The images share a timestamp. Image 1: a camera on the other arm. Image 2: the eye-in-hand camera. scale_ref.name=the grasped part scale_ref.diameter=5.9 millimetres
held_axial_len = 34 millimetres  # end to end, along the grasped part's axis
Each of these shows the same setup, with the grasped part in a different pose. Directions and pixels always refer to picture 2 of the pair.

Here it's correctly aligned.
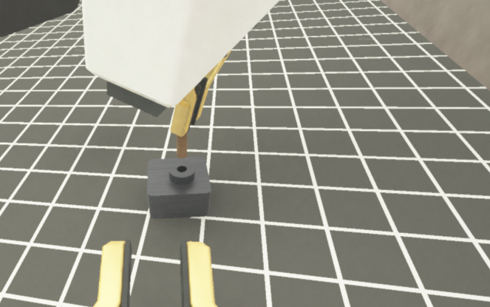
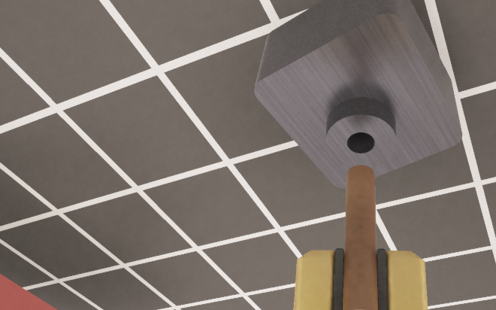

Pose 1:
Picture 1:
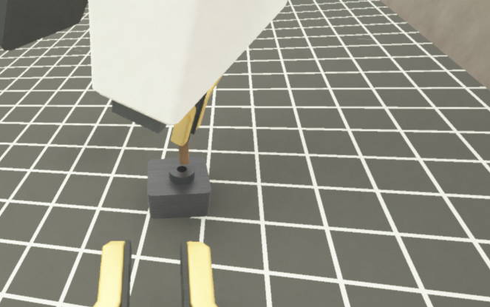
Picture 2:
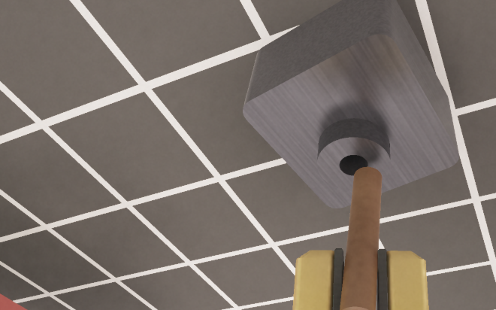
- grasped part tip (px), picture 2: [368, 176]
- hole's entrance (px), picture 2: [353, 165]
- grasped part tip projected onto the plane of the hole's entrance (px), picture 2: [367, 166]

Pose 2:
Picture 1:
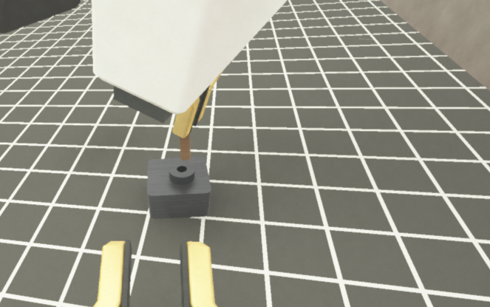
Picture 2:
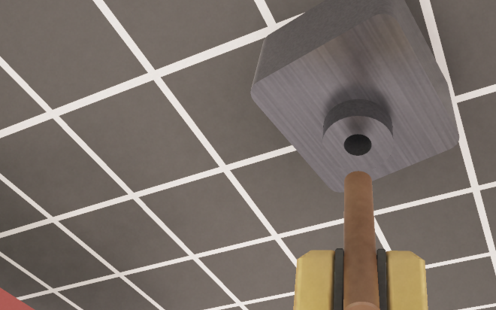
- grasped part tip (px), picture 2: [358, 180]
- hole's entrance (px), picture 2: [357, 145]
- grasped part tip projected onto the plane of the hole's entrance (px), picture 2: [358, 153]

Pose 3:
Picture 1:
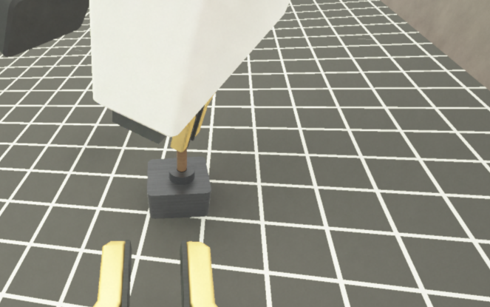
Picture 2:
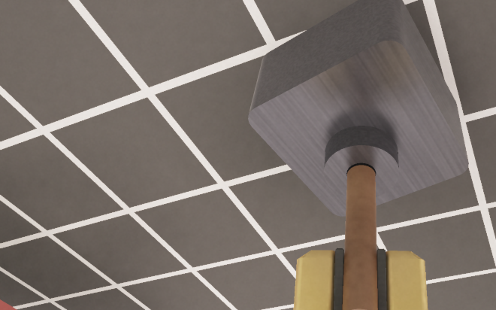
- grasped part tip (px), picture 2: [361, 174]
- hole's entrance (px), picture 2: [361, 173]
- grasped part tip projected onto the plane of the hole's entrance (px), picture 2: [361, 173]
